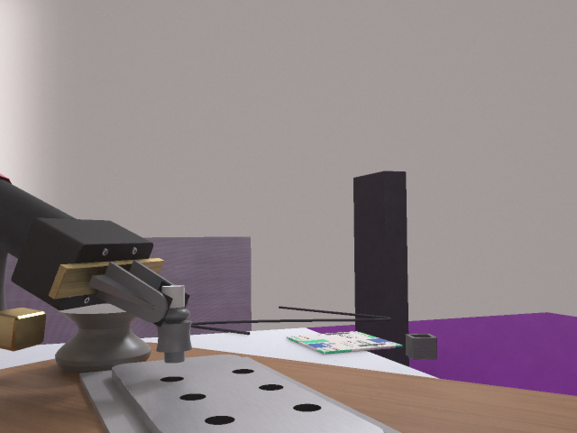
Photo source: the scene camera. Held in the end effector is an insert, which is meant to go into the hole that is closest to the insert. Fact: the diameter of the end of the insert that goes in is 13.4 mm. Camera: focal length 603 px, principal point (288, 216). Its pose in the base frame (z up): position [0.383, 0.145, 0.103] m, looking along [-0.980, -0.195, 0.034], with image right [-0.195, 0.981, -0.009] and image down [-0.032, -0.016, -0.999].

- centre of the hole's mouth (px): (172, 379)
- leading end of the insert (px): (174, 361)
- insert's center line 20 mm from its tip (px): (174, 331)
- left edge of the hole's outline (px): (160, 379)
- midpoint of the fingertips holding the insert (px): (175, 311)
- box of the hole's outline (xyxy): [160, 376, 183, 381]
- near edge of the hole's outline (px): (172, 381)
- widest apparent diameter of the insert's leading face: 19 px
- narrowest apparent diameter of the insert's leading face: 3 px
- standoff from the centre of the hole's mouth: 10 mm
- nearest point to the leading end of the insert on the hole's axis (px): (172, 363)
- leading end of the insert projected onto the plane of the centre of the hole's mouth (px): (174, 376)
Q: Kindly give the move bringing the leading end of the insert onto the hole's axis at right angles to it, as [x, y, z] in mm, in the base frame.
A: [6.1, 0.8, 0.0]
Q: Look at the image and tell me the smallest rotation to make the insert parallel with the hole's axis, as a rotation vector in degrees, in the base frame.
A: [-2, 1, 0]
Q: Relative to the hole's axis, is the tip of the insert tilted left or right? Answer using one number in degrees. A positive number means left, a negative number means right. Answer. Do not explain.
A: -1
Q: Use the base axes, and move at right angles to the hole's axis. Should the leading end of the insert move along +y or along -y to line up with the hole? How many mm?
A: +y, 1 mm
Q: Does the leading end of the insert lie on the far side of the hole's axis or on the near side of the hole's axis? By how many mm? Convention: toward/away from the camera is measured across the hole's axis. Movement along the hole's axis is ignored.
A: Can't tell exactly from this view: somewhere between 2 mm to the near side and 11 mm to the far side. A closer look or another angle would help.
